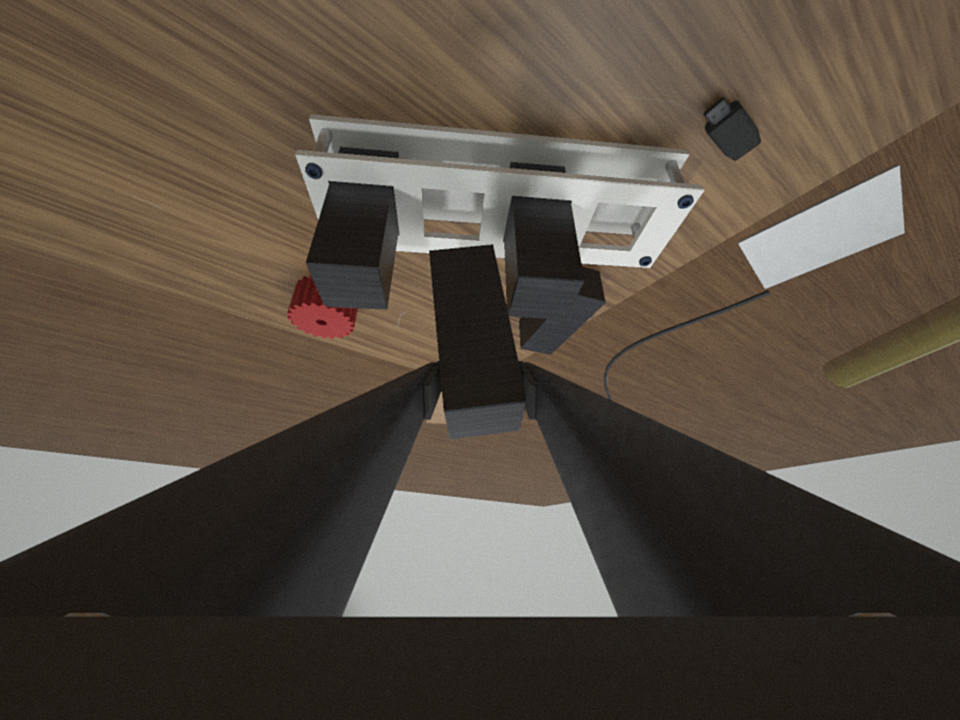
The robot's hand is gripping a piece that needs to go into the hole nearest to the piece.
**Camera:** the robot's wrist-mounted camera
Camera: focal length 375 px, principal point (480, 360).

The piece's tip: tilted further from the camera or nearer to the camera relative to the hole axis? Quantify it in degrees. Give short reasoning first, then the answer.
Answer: Tip at (462, 269)
50 mm back along its center line: (478, 373)
If it were straight, that would be at (459, 376)
The difference has a component of 2.6 px nearer to the camera
At about 1.27 px/mm, that's 2.6 / 1.27 = 2.0 mm
Its back end leans asin(2.0 / 50) = 2° that way, so its tip points further from the camera
So: 2 degrees further
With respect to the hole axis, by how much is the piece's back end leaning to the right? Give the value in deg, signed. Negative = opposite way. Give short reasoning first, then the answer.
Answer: Tip at (462, 269)
50 mm back along its center line: (478, 373)
If it were straight, that would be at (459, 376)
The difference has a component of 18.4 px to the right
At about 2.82 px/mm, that's 18.4 / 2.82 = 6.5 mm
Its back end leans asin(6.5 / 50) = 7° that way, so its tip points to the left
So: 7
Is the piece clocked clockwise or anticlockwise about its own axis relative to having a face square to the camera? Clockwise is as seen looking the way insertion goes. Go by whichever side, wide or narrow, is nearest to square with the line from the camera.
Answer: clockwise
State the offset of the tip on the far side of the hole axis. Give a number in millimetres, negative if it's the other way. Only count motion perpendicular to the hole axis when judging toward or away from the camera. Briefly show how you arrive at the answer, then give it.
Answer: Tip at (462, 269), hole at (452, 216)
Gap along the axis ≈ 28.0 mm
Pushed straight in, it lands at (463, 222)
Its miss has a component of 5.5 px further from the camera
Scale that way ≈ 1.79 px/mm
Offset = 5.5 / 1.79 = 3.1 mm
So: 3.1
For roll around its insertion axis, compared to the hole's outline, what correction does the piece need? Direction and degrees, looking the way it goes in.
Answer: Clockwise 5°
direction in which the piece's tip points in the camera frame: [-0.13, -0.85, 0.50]
